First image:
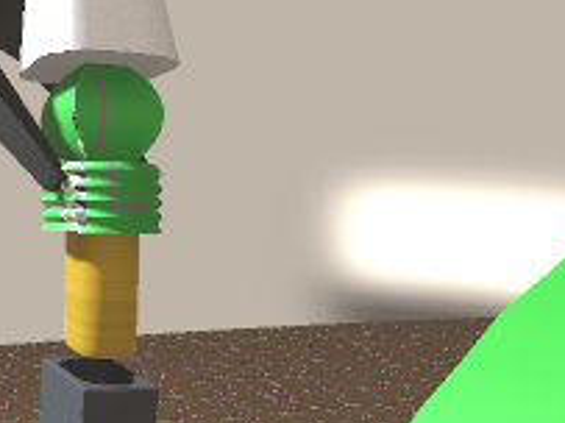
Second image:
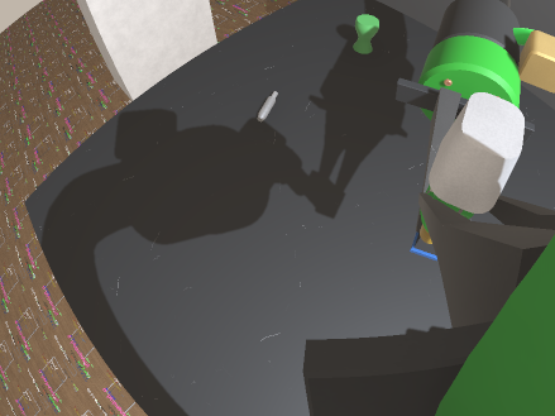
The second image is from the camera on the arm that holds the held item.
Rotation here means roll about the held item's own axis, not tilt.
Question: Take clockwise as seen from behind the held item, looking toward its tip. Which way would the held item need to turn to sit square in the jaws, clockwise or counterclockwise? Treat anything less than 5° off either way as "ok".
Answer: Counterclockwise

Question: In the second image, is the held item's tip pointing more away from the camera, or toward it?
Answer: Away
